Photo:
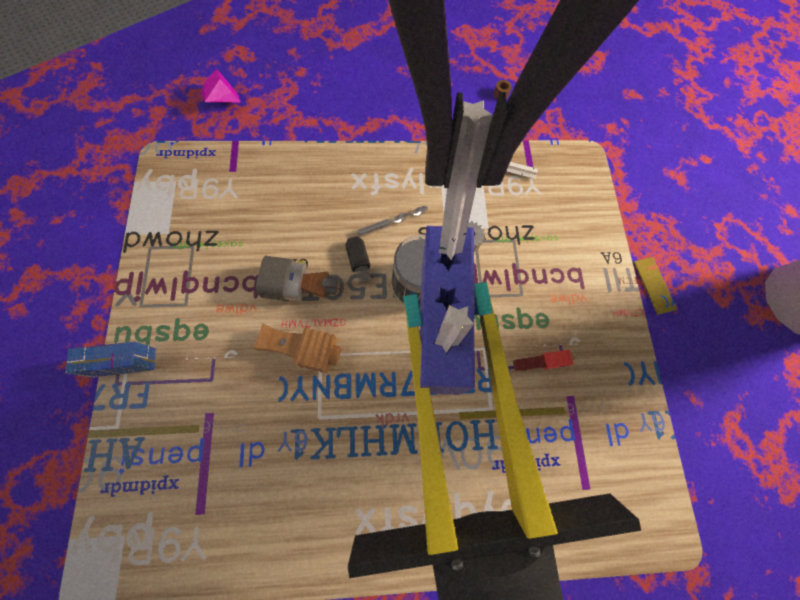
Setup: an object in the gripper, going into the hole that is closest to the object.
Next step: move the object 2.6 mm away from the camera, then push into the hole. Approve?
No. That move goes the wrong way. Swing the object's tail end 3° right and 8° toward the camera, pivoting on its leading end. Turn it 3° clockwise, as seen from its tail end. Move the object 2.6 mm toward the camera. Then slide it straight in.
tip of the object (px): [450, 249]
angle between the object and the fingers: 10°
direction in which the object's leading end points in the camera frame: [0.02, 0.44, 0.90]
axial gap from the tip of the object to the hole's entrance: 4.3 mm
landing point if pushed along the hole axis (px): [449, 253]
